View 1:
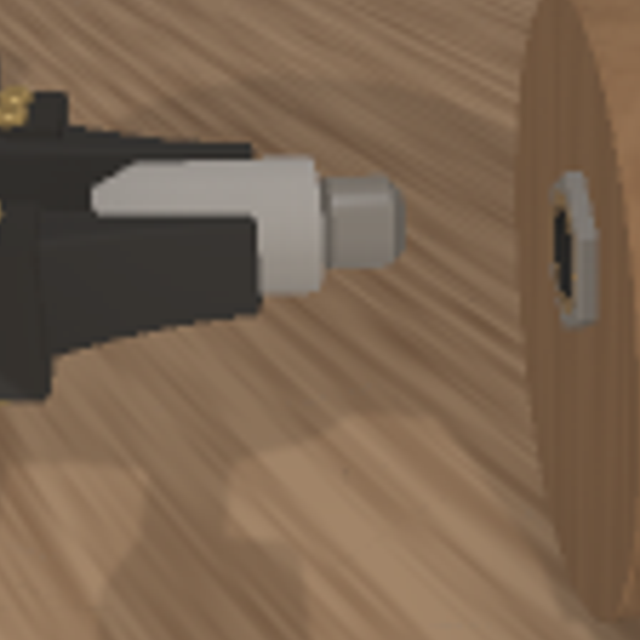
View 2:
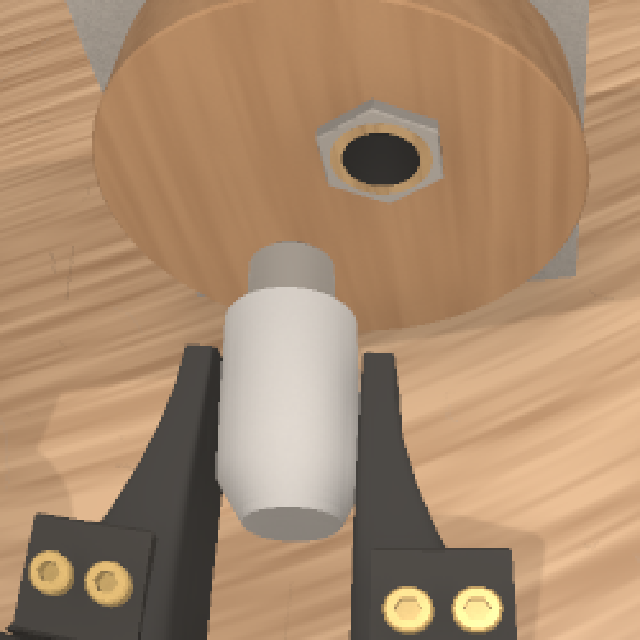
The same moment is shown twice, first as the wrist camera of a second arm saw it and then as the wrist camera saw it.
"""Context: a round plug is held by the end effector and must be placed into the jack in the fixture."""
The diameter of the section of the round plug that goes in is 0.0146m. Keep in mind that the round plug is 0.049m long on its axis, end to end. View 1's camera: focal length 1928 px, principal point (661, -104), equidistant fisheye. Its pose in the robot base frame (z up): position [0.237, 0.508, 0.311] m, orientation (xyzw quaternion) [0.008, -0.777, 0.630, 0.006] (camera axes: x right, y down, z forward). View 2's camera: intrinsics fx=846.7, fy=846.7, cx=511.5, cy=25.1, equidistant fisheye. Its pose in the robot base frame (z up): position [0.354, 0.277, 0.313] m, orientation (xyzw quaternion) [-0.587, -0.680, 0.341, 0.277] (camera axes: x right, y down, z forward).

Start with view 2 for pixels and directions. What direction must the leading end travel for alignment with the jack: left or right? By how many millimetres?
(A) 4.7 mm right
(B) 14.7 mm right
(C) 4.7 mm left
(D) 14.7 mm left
B

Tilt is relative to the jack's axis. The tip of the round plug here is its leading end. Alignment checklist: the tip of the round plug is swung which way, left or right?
left

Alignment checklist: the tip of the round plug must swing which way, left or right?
right

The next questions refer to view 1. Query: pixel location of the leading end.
(400, 220)

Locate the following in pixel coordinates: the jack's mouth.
(563, 252)

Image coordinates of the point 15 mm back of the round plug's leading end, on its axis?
(306, 224)

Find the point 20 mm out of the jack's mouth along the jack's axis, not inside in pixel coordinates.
(433, 260)

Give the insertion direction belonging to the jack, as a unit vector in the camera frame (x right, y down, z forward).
[0.97, -0.03, 0.24]

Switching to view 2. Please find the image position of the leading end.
(292, 259)

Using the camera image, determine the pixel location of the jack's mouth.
(380, 160)

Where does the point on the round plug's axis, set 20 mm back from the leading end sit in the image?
(290, 357)

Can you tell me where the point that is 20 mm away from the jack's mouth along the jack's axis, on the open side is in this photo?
(378, 243)

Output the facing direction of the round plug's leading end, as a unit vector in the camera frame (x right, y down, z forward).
[-0.16, -0.58, 0.80]

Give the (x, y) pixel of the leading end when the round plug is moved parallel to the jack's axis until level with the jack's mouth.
(303, 160)

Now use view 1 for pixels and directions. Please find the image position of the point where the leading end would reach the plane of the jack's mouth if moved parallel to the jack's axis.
(545, 211)
